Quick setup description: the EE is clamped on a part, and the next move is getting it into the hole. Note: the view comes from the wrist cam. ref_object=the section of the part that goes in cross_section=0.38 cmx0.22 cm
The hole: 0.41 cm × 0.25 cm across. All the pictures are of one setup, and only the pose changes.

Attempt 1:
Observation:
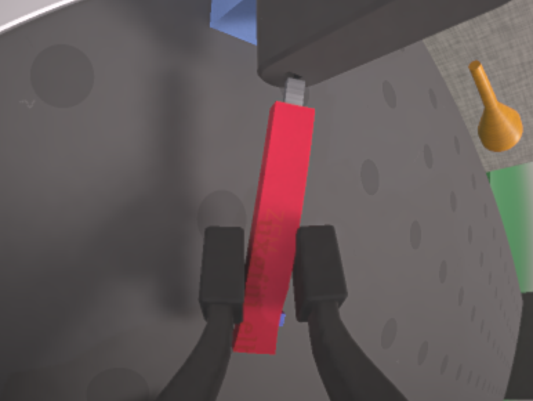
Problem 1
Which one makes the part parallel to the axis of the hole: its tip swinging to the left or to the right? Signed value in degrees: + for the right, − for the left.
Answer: -10
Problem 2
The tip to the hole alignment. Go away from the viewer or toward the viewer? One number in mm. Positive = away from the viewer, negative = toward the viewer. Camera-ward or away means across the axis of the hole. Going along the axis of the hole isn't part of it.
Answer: -1.4
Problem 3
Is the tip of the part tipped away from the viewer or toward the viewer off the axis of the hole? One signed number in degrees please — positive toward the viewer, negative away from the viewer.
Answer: +2

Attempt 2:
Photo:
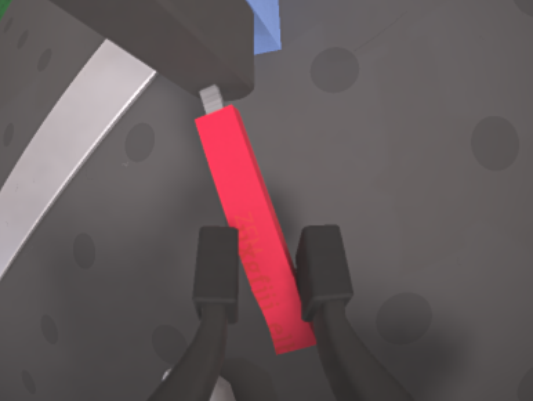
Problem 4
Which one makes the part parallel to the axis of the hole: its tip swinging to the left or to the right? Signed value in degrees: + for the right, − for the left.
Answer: +19
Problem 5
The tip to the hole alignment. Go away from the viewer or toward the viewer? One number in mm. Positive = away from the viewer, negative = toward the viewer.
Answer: +3.2

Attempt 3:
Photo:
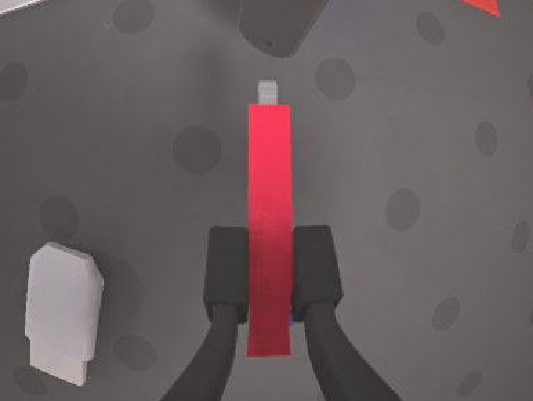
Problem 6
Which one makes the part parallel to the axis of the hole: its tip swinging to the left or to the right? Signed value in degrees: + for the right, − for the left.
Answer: +28
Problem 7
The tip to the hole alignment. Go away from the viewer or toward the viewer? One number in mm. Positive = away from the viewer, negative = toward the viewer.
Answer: +3.3
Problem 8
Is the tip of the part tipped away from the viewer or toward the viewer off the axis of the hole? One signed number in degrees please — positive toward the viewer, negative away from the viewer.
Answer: -10

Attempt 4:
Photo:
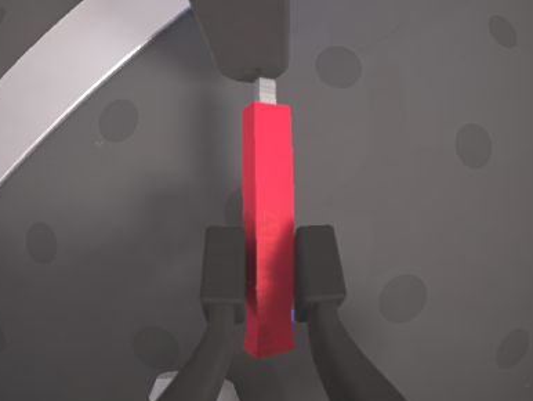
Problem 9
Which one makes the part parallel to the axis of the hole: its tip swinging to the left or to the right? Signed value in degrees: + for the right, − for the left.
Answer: +1
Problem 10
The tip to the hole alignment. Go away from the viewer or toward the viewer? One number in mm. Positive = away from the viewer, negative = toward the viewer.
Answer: -0.6
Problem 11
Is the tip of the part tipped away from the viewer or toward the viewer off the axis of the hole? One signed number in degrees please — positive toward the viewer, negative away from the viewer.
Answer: +2

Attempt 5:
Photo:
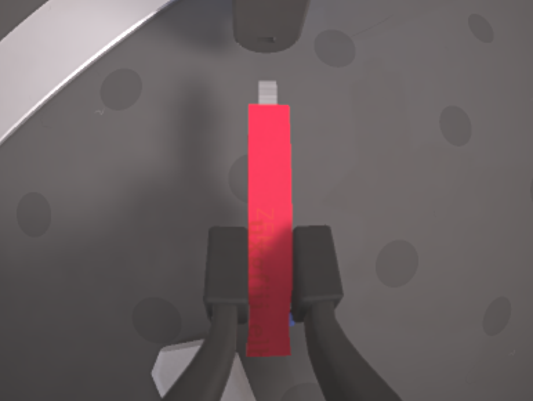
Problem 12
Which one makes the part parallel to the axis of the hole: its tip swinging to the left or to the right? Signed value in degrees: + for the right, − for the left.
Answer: 0
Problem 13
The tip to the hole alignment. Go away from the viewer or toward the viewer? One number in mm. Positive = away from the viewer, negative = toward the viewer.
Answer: 0.0
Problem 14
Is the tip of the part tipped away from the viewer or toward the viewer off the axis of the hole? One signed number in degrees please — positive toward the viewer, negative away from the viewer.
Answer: 0

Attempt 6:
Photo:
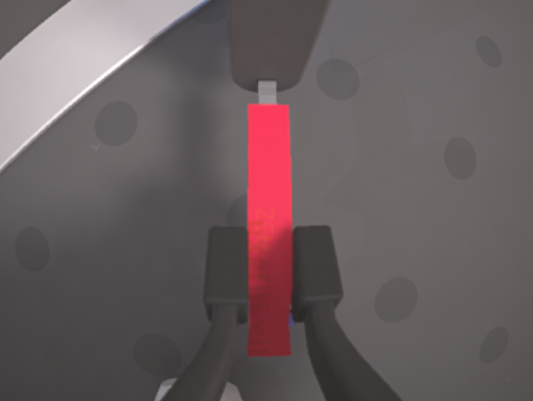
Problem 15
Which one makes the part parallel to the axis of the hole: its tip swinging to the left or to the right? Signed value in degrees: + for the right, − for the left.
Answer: 0
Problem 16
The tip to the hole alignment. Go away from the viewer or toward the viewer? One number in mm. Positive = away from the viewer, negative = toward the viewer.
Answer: 0.0
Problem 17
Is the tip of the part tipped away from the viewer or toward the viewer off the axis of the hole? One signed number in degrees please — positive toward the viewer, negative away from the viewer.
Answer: 0

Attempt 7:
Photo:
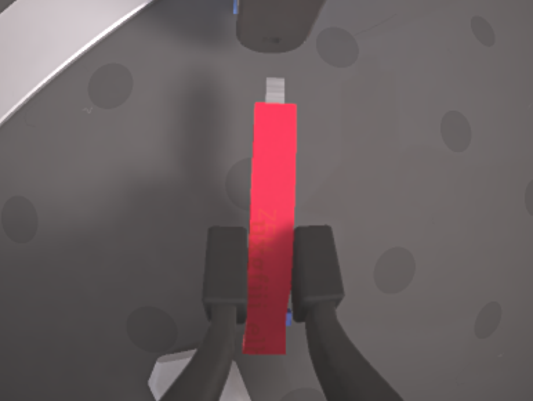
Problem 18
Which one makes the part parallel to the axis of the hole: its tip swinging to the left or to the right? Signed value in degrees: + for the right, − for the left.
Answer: -2
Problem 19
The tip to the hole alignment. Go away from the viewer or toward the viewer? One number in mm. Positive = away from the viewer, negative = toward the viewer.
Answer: -2.5
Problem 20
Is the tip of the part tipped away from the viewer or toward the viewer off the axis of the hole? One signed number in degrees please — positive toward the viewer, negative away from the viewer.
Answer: 0

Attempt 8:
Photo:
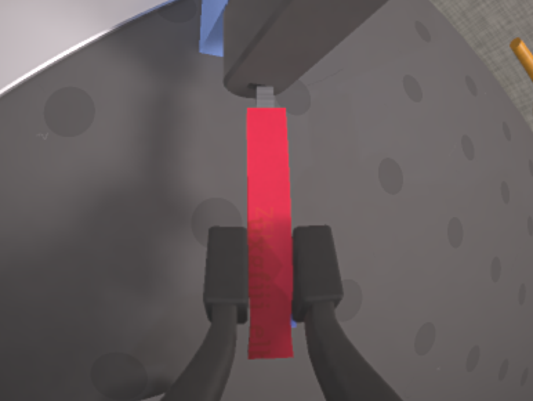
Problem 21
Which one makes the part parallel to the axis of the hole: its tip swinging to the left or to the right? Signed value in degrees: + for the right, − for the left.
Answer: -1
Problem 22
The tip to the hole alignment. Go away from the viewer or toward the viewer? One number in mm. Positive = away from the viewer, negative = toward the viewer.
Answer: -0.9
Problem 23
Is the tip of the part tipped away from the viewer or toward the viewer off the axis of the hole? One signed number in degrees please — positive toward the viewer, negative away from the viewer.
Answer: -2
